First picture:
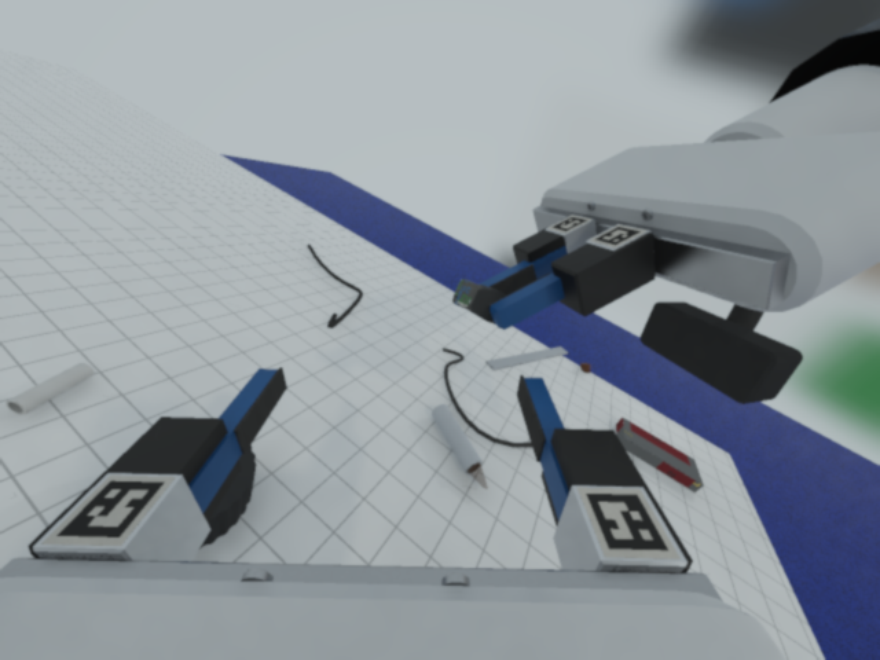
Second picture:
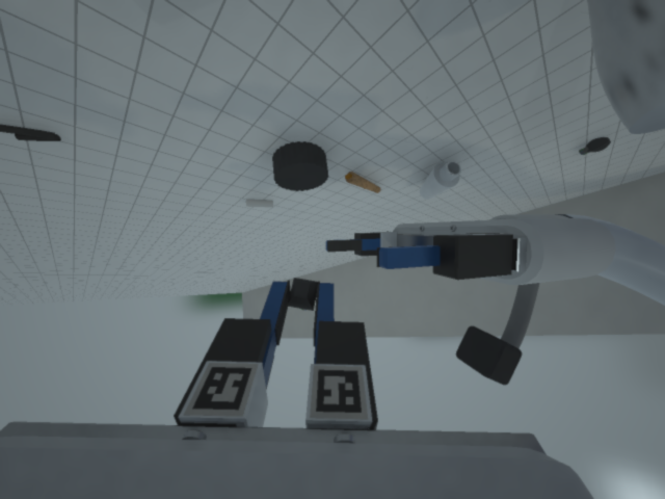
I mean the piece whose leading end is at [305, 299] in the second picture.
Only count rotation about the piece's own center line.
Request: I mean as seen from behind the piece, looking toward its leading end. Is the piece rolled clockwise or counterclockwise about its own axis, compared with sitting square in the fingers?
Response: clockwise
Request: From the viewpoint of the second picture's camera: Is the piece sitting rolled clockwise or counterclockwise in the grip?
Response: clockwise
